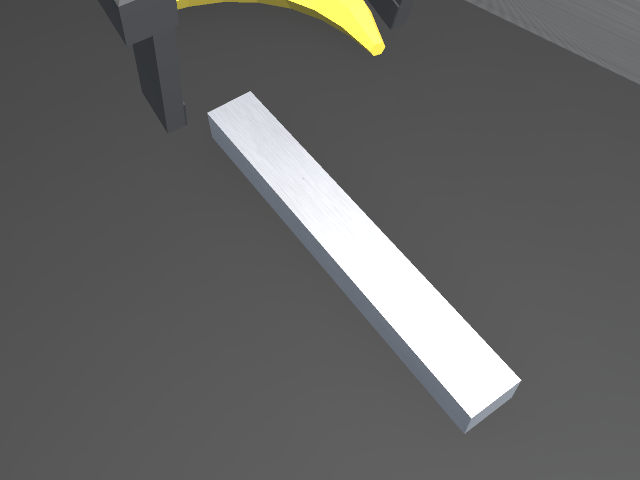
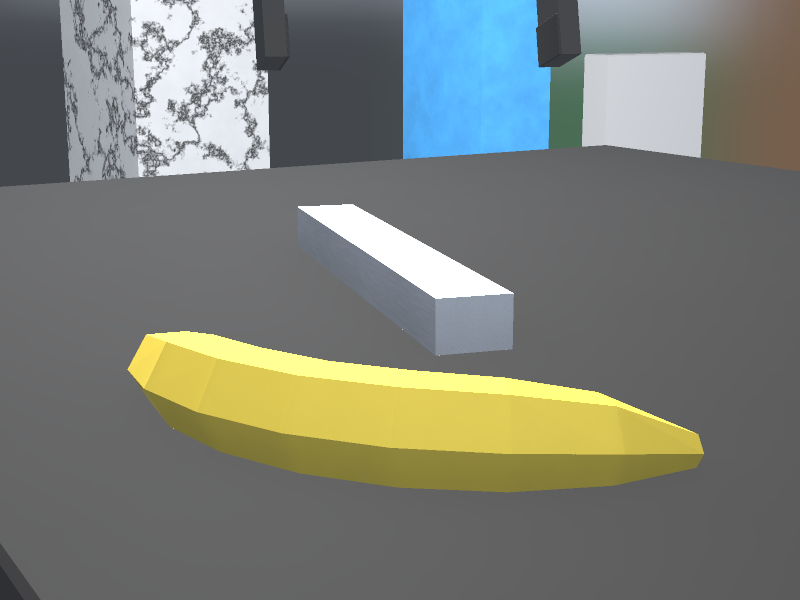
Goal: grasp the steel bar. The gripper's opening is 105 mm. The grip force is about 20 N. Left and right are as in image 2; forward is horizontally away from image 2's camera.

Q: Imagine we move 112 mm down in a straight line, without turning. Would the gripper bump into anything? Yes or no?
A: Yes
